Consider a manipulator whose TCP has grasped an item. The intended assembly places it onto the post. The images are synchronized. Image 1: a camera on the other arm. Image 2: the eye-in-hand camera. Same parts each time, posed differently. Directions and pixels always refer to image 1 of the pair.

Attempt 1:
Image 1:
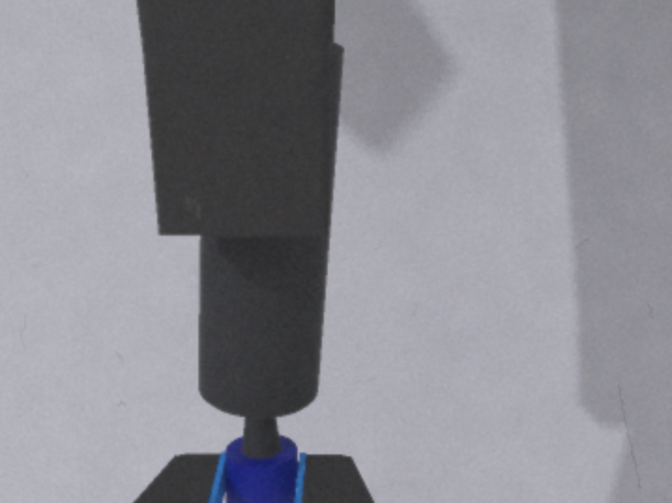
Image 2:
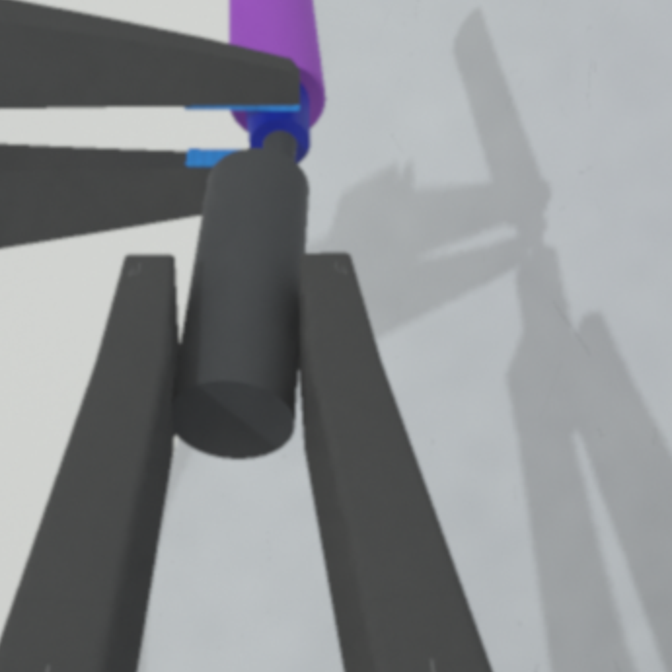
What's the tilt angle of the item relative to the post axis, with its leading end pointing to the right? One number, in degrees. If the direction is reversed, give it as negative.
-4

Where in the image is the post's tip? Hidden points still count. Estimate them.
(259, 392)

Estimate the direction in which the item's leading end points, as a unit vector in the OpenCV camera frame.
[-0.07, 0.91, 0.42]

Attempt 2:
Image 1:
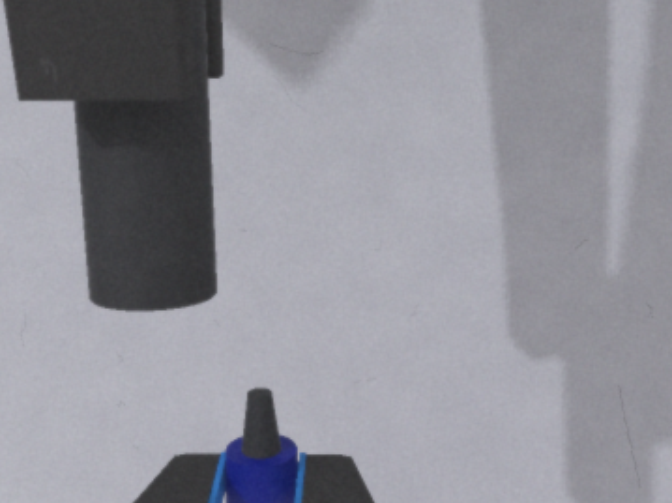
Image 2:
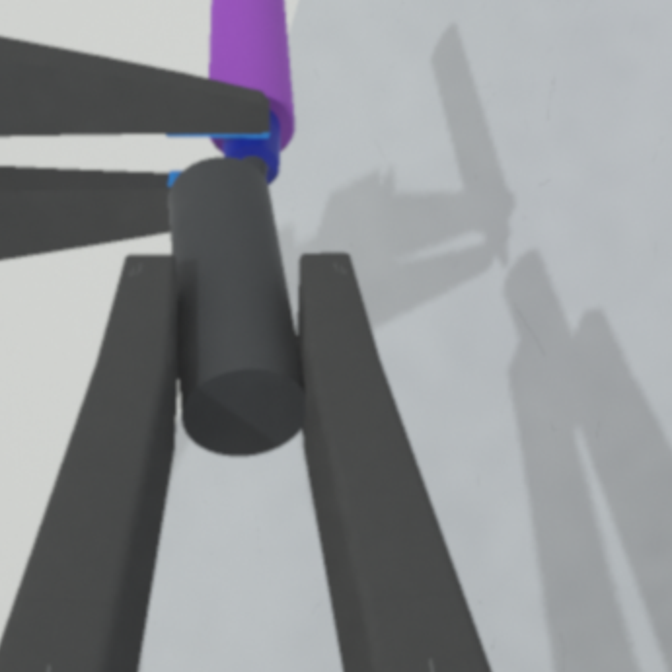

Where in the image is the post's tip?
(259, 392)

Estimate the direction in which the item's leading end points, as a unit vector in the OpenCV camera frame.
[0.01, 0.97, 0.25]

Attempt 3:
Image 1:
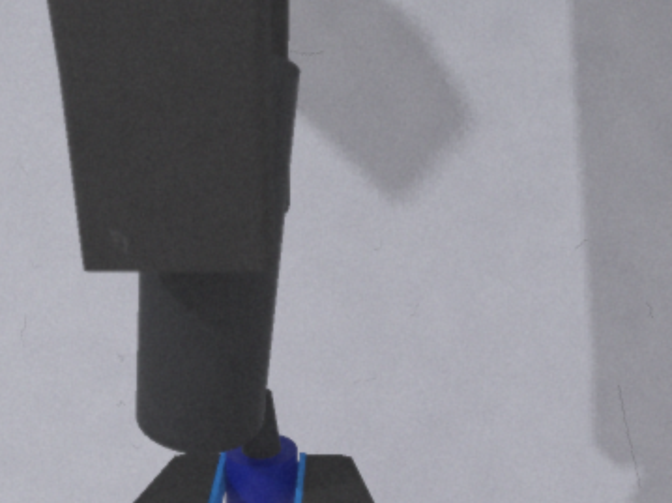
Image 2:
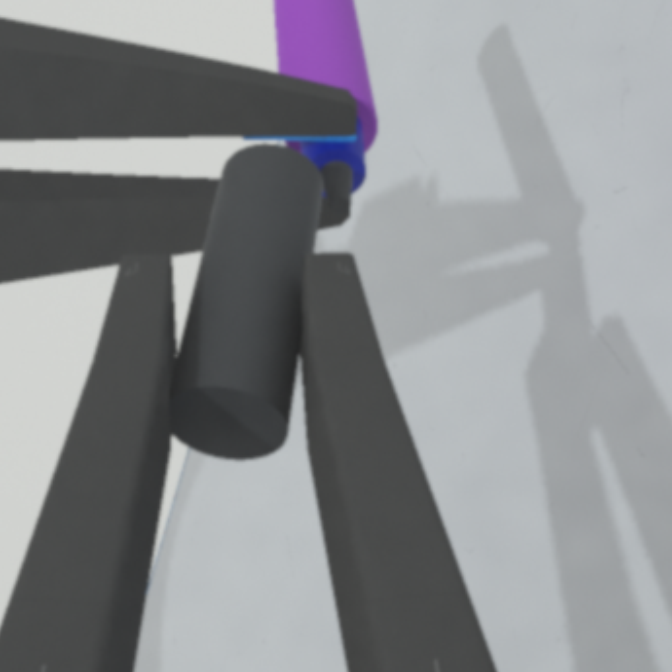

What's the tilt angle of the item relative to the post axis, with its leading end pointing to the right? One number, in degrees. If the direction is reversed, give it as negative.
-6

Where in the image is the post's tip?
(259, 392)

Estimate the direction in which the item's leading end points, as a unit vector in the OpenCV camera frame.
[-0.12, 0.87, 0.48]

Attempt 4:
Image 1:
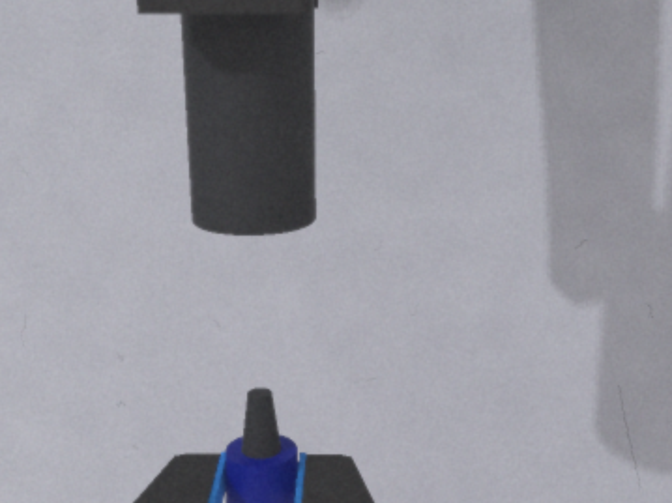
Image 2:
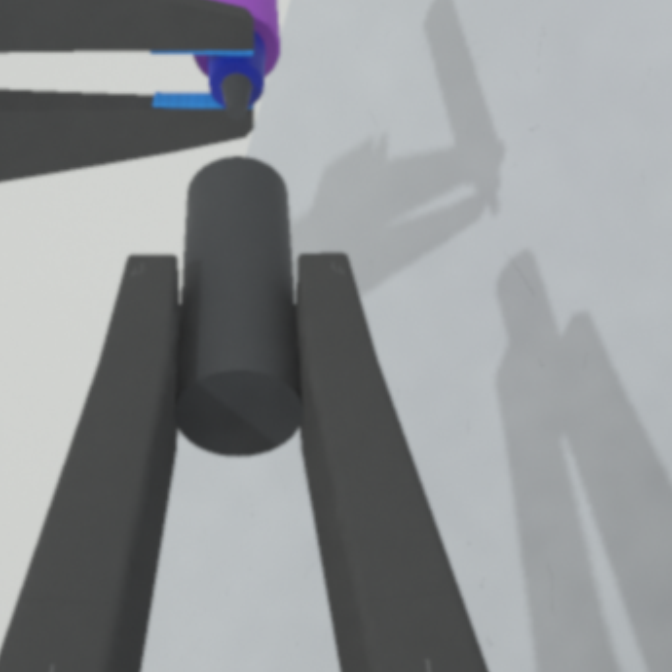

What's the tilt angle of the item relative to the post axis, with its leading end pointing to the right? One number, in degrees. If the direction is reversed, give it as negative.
0

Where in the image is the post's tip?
(259, 392)

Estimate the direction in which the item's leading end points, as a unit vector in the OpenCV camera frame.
[0.00, 0.94, 0.33]

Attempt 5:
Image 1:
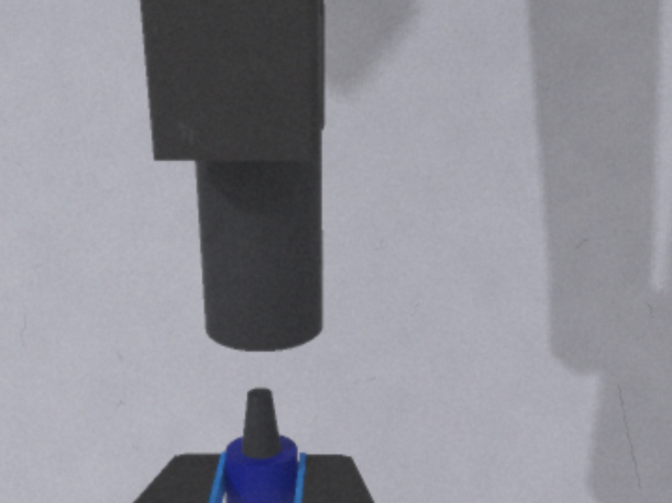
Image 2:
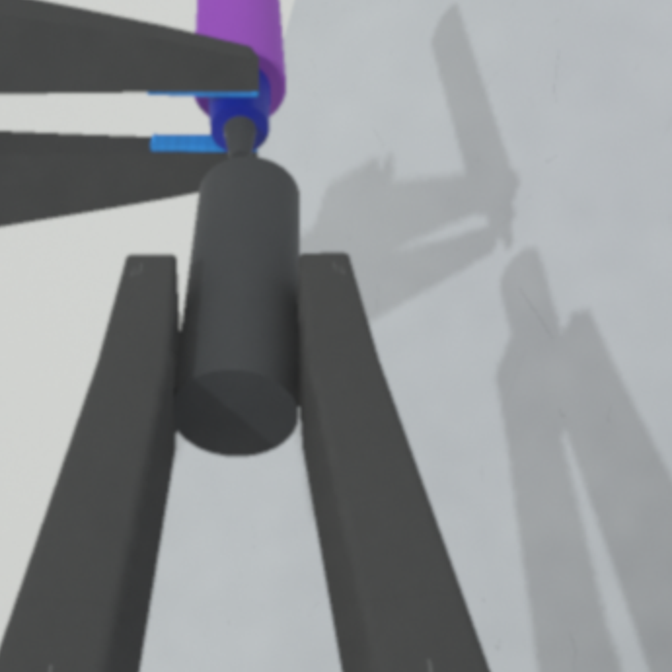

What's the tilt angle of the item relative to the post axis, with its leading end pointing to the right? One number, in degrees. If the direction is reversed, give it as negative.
0

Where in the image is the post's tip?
(259, 392)

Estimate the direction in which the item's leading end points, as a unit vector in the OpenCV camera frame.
[0.00, 0.92, 0.38]

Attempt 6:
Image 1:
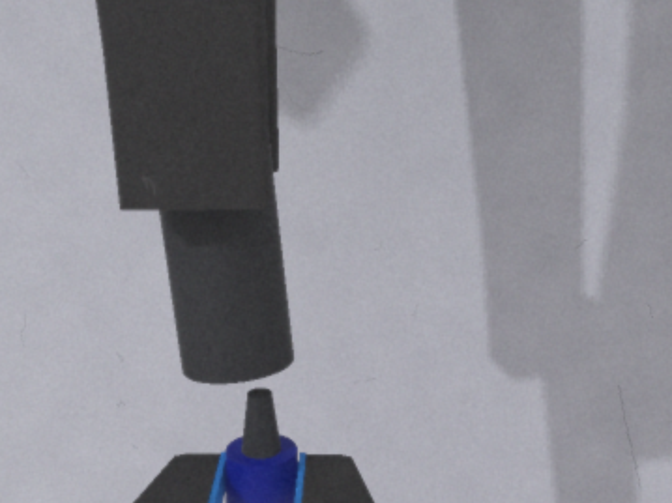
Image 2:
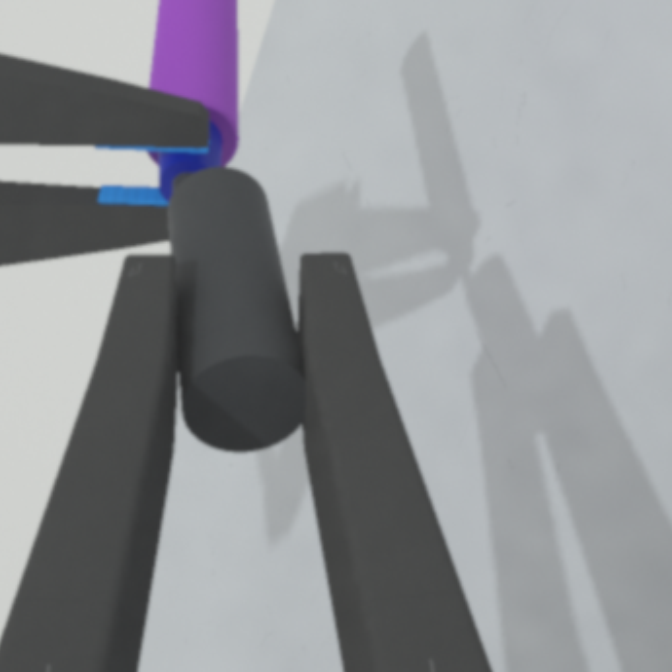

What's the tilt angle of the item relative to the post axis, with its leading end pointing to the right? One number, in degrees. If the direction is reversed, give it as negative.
5

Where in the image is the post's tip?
(259, 392)

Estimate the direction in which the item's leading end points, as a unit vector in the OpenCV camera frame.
[0.10, 0.96, 0.24]
